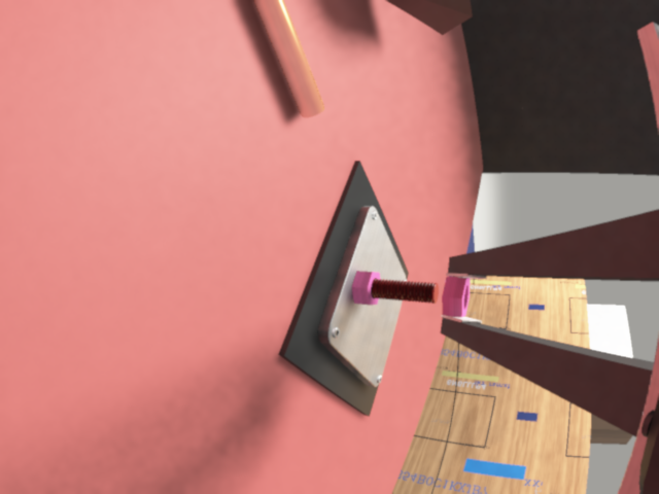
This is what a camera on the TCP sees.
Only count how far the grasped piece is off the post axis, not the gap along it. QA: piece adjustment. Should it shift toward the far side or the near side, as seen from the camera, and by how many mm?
Far side, 13.0 mm

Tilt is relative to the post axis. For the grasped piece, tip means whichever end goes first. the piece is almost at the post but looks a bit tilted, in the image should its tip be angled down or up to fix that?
its tip should be angled down.

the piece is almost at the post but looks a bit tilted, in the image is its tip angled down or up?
its tip is angled up.

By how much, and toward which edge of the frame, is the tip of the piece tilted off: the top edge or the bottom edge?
2° toward the top edge
